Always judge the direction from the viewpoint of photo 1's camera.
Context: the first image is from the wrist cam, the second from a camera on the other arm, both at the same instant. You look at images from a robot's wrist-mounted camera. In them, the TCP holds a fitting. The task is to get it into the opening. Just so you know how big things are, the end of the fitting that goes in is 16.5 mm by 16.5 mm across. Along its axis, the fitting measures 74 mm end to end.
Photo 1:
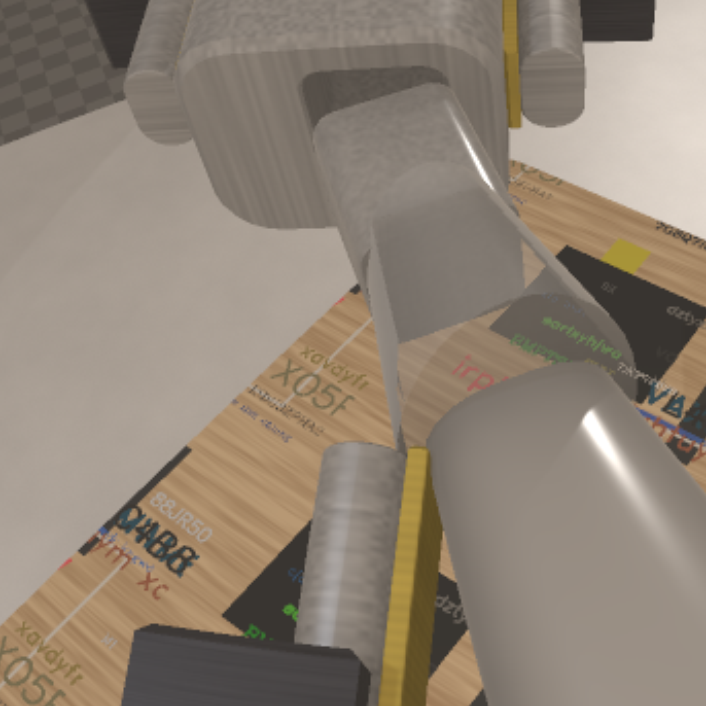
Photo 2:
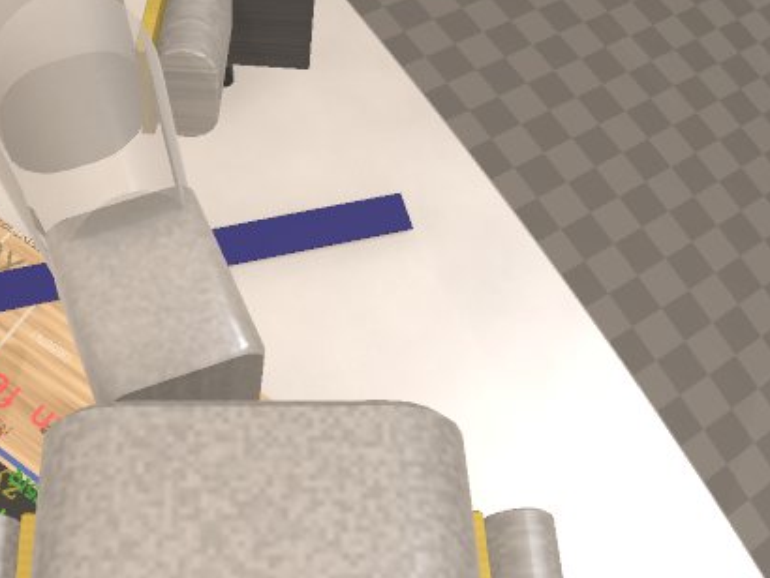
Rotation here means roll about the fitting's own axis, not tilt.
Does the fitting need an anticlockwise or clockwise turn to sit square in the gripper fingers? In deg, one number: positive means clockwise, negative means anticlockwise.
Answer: 2
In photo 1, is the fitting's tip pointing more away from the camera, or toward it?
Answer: away
